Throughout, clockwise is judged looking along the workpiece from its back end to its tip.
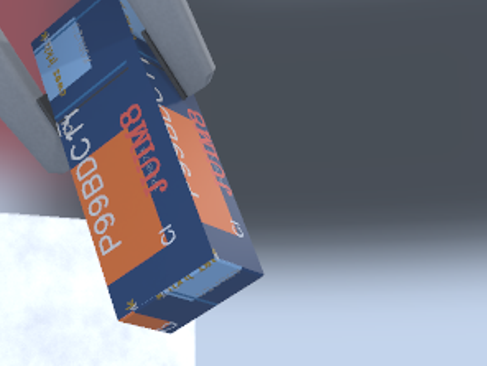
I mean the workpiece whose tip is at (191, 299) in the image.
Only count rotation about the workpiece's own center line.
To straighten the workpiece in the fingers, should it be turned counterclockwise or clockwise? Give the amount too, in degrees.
counterclockwise, 9 deg
